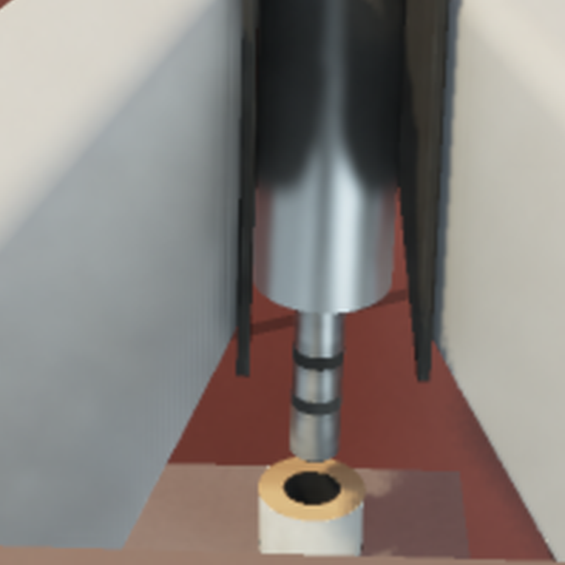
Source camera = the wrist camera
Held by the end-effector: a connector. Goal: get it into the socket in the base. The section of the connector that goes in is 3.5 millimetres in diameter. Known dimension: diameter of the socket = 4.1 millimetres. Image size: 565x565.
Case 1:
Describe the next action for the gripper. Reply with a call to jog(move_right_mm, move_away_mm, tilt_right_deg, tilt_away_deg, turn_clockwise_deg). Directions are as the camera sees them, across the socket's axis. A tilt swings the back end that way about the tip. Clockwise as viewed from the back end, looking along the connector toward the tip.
jog(-0.1, 0.5, -1, 0, 0)
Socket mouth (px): [311, 488]
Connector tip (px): [314, 453]
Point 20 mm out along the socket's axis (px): [319, 235]
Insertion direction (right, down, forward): [-0.02, 0.95, 0.31]
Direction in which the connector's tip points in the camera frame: [-0.03, 0.95, 0.32]
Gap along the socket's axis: 3.2 mm
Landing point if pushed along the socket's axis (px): [312, 492]
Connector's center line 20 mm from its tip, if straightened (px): [322, 195]
